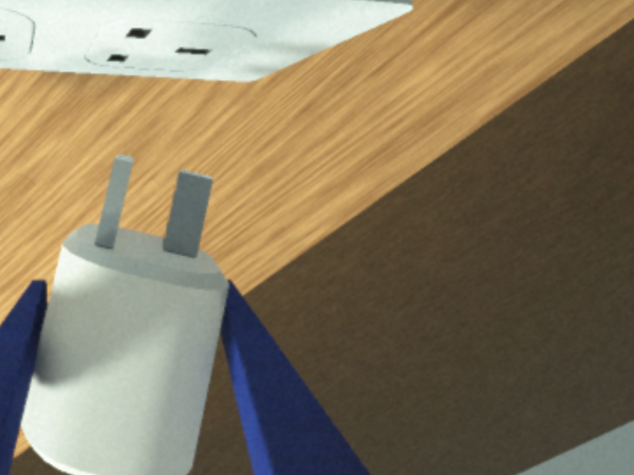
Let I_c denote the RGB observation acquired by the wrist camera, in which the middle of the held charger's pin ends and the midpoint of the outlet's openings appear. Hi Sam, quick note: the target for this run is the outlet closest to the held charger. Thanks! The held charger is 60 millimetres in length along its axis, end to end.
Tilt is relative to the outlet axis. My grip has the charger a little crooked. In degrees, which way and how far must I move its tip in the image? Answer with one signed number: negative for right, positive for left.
13°
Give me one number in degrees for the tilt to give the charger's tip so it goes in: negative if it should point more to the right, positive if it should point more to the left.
+13°
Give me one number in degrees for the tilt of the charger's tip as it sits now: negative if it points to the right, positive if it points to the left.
-13°
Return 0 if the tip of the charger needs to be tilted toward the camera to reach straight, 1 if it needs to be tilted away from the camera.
1
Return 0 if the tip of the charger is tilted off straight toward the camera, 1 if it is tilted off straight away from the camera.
0
